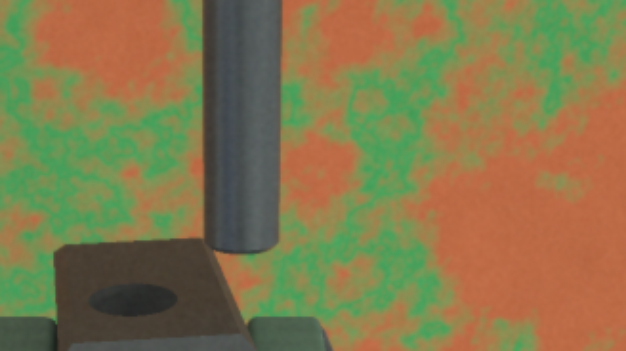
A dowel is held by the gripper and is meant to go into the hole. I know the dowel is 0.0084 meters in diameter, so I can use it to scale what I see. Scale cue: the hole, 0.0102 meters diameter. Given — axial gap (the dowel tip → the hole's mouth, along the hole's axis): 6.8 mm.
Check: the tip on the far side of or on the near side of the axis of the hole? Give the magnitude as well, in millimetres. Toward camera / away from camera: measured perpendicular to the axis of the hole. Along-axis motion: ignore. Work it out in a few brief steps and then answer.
Tip at [241, 245], hole at [132, 299]
Gap along the axis ≈ 6.8 mm
Pushed straight in, it lands at [241, 303]
Its miss has a component of 5.3 px to the near side
Scale that way ≈ 3.27 px/mm
Offset = 5.3 / 3.27 = 1.6 mm
So: near side, 1.6 mm

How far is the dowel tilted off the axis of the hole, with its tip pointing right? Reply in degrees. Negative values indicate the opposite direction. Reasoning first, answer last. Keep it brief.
Tip at [241, 245]
20 mm back along its center line: [242, 64]
If it were straight, that would be at [240, 65]
The difference has a component of 2.0 px right
At about 9.53 px/mm, that's 2.0 / 9.53 = 0.2 mm
Its tail end leans asin(0.2 / 20) = 1° that way, so its tip points left
So: -1
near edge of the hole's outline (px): [131, 316]
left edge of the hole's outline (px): [88, 300]
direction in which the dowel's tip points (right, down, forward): [0.02, 0.97, 0.25]
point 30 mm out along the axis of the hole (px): [124, 35]
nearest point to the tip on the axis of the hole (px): [131, 242]
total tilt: 3°
